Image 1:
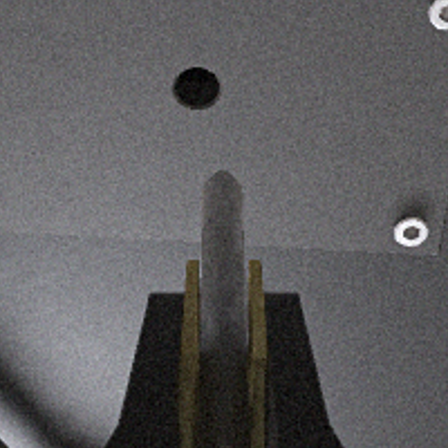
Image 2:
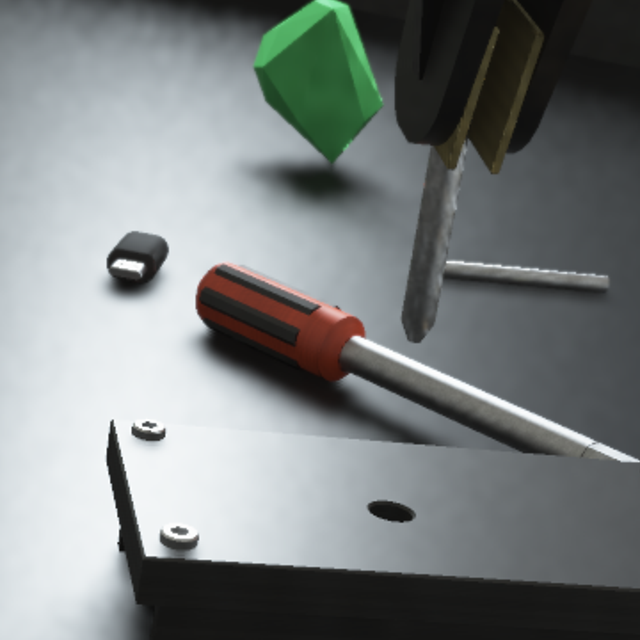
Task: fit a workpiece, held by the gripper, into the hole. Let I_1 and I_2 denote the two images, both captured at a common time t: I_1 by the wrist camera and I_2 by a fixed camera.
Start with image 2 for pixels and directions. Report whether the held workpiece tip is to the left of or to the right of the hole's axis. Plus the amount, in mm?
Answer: Left, 2 mm

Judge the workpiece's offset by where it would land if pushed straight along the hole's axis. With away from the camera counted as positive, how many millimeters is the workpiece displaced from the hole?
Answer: -5 mm

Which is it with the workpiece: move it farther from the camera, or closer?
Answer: Move it farther from the camera, 5 mm.

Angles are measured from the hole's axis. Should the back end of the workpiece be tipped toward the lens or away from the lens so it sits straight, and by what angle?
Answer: Toward the lens, 4.1°

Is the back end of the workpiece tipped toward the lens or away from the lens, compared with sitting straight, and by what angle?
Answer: Away from the lens, 4.1°
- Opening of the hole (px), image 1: (197, 88)
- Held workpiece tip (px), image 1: (222, 175)
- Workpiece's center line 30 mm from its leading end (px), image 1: (223, 370)
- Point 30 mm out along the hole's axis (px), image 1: (191, 211)
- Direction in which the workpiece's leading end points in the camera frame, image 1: [0.00, -0.50, 0.87]
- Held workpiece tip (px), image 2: (414, 341)
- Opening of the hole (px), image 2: (391, 511)
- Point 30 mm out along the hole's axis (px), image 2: (433, 320)
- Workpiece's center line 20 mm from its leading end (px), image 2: (439, 196)
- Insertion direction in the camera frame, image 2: [-0.14, 0.88, 0.45]
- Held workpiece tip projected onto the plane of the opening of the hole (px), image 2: (375, 521)
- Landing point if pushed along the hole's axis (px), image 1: (222, 65)

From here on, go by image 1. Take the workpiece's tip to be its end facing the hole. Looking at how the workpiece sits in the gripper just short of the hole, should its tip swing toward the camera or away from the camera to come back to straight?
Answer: Its tip should swing 4.5° away from the camera.

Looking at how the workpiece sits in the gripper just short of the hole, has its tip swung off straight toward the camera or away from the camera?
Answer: Its tip has swung 4.5° toward the camera.
